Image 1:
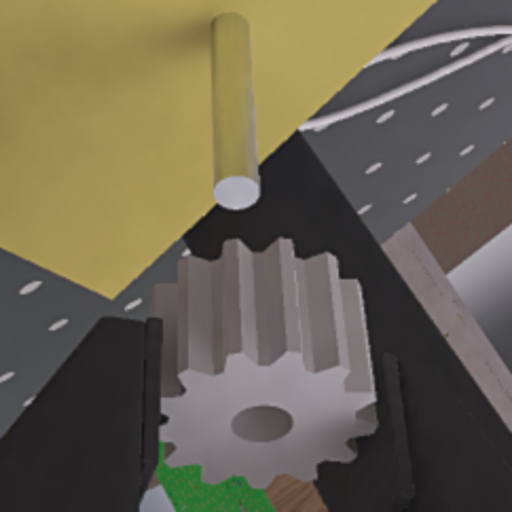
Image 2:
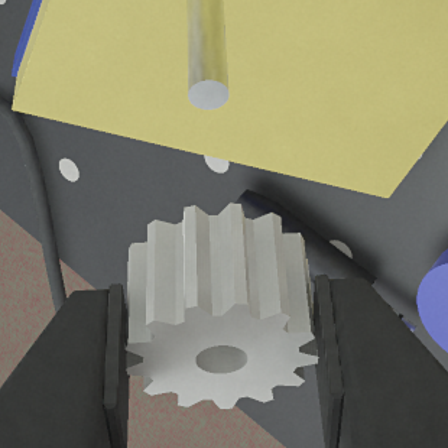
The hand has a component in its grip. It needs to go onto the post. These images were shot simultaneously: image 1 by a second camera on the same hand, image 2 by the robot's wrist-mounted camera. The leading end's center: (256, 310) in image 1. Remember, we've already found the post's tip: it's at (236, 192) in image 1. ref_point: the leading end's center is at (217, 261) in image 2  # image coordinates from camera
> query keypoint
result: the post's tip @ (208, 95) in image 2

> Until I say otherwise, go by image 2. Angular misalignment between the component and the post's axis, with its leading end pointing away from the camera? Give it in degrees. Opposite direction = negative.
0.0
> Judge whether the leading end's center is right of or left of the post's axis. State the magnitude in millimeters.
right, 0.3 mm
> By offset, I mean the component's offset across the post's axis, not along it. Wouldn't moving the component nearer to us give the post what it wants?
Yes
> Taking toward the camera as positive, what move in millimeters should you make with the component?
6.2 mm
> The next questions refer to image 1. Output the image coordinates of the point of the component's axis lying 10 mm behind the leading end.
(260, 387)
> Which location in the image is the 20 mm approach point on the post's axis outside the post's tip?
(241, 316)
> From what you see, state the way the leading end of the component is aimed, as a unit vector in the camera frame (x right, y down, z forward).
[-0.05, -0.66, 0.75]
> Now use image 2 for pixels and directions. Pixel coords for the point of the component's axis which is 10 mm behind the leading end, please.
(220, 327)
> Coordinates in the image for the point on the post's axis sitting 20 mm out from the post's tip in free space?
(212, 204)
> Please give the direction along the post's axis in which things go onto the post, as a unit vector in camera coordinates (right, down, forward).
[-0.04, -0.70, 0.71]
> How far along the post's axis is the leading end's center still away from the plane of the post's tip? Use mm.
24.2 mm
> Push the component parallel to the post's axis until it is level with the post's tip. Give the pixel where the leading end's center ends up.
(212, 125)
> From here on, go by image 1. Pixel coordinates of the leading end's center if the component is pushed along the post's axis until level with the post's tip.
(248, 157)
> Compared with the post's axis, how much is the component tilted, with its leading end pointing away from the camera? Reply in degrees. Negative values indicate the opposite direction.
0.0
